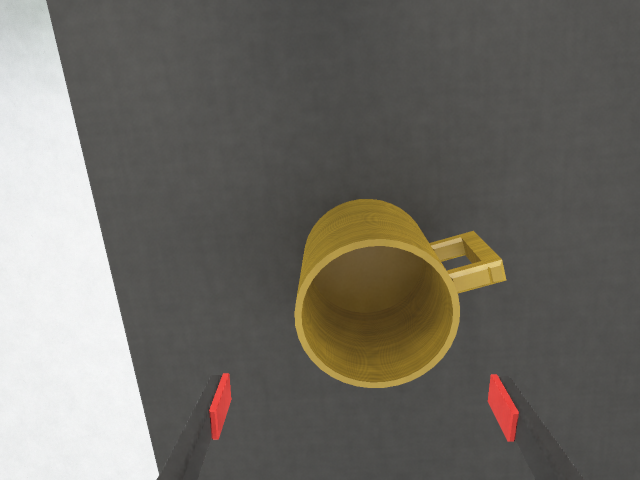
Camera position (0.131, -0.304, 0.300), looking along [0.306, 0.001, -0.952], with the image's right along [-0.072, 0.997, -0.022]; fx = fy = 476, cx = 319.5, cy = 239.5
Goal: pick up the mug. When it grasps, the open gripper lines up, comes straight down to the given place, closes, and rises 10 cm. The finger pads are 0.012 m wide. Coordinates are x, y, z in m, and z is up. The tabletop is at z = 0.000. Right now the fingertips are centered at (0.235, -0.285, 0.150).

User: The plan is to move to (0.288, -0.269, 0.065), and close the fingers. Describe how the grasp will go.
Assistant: The fingers miss it, and close on air.

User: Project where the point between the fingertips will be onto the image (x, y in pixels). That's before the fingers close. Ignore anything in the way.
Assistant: (369, 379)

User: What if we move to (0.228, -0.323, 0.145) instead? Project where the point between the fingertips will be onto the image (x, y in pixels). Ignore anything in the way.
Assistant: (259, 356)

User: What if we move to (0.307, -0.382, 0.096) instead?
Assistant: (154, 428)

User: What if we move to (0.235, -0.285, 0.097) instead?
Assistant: (352, 319)

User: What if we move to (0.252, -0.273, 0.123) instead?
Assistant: (379, 385)
